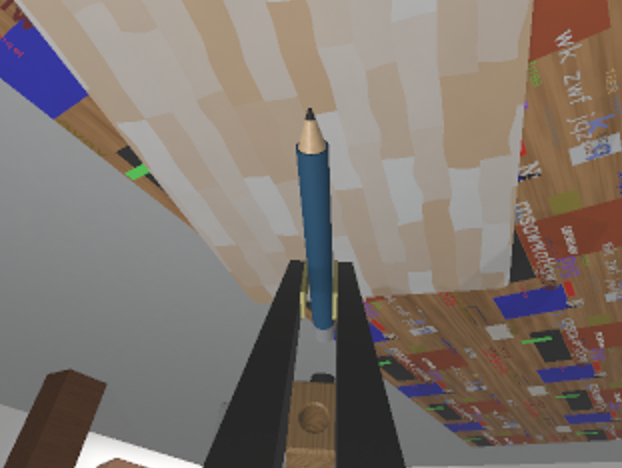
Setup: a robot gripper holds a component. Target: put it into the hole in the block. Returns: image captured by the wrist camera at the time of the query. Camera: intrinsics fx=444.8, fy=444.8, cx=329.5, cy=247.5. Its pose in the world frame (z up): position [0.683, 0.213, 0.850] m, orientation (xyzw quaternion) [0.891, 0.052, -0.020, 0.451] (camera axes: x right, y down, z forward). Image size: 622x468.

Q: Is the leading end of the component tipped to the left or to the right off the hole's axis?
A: Right

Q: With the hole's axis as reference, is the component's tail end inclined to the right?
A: No

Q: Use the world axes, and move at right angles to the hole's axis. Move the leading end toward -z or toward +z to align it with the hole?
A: +z

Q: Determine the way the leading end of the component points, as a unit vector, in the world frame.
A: [0.11, -0.98, 0.14]

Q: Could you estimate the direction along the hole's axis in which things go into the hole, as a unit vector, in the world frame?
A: [0.00, -0.99, 0.15]

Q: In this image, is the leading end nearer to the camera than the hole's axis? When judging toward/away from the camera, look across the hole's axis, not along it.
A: No

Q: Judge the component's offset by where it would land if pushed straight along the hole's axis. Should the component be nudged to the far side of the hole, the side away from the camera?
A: No

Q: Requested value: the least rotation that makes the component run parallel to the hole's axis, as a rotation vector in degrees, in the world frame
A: [-1, -1, -7]

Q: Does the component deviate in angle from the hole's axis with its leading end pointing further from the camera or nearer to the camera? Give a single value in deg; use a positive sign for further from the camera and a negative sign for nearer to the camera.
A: 1

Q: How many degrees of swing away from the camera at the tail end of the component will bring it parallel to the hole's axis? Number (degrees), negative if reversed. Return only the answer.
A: 1

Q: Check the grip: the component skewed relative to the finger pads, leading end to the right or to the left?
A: Right

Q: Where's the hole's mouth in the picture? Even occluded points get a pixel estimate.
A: [314, 417]

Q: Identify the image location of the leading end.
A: [324, 334]

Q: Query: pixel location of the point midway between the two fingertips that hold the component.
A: [321, 271]

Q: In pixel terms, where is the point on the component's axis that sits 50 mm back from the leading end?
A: [319, 253]

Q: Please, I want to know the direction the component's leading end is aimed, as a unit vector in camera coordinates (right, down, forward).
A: [0.03, 0.70, 0.71]

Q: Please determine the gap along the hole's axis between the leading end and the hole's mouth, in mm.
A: 61.1 mm

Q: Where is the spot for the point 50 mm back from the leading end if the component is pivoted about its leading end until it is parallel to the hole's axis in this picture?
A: [336, 254]

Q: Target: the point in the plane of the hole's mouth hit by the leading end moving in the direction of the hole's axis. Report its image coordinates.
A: [315, 400]
